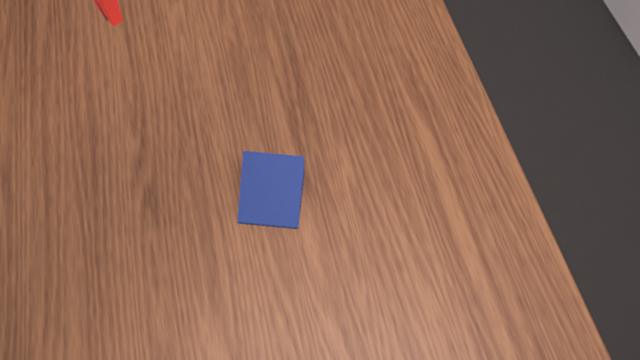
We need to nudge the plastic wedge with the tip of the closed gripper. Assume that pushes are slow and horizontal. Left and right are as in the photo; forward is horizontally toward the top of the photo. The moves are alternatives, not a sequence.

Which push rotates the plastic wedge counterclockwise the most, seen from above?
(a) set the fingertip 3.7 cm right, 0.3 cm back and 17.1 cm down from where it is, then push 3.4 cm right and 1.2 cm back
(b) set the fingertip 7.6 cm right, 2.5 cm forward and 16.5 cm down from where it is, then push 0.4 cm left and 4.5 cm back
(b)

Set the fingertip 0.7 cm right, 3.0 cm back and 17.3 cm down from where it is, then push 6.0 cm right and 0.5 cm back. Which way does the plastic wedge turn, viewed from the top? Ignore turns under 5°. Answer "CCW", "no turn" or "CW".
CCW

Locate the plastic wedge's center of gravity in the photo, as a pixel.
(272, 185)

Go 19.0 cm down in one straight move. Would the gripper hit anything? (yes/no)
yes
